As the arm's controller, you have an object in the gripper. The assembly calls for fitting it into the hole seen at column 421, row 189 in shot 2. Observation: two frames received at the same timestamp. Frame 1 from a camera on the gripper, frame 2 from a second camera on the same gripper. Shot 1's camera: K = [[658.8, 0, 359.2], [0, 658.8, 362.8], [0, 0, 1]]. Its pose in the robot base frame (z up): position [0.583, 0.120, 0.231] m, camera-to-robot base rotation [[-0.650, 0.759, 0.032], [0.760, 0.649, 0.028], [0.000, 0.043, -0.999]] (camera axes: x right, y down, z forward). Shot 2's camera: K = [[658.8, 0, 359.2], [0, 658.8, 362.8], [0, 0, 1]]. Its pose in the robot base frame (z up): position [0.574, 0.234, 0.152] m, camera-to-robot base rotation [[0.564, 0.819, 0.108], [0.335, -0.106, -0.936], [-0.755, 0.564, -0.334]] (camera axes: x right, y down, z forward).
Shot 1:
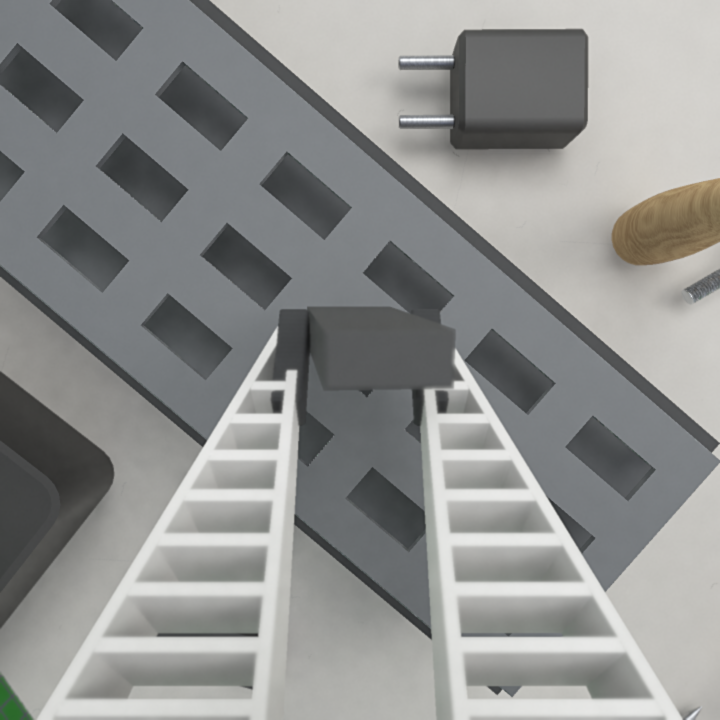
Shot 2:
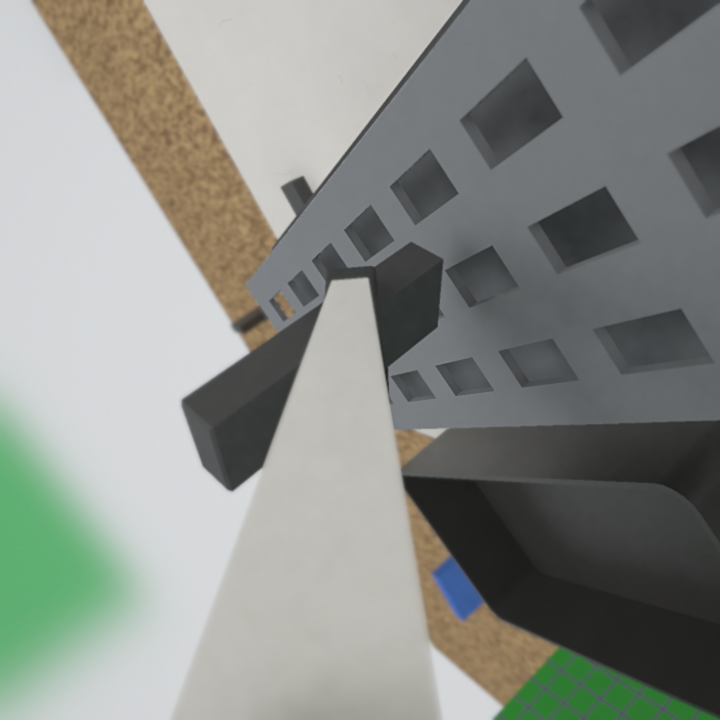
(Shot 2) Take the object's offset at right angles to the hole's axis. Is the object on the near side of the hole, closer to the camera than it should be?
No
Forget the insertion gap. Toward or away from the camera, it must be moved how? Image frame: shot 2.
Toward the camera
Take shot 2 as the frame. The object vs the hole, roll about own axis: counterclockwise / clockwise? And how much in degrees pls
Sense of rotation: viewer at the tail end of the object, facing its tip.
counterclockwise, 41°
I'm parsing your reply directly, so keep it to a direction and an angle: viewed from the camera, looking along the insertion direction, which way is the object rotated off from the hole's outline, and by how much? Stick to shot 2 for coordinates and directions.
counterclockwise 41°
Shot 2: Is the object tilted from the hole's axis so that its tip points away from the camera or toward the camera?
away
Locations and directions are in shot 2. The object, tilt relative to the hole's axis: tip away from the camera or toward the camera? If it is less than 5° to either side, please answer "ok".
away
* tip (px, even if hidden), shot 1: [348, 324]
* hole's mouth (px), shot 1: [408, 284]
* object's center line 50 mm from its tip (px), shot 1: [384, 355]
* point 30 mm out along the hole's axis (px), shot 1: [420, 271]
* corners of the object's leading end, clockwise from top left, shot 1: [309, 308], [386, 308], [386, 340], [309, 341]
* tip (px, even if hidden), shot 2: [426, 284]
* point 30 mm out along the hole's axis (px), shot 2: [301, 269]
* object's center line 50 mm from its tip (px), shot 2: [229, 431]
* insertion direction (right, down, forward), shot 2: [0.76, -0.56, 0.33]
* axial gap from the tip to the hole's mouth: 8.4 mm
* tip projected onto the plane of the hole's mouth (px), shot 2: [456, 263]
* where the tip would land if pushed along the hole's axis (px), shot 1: [348, 325]
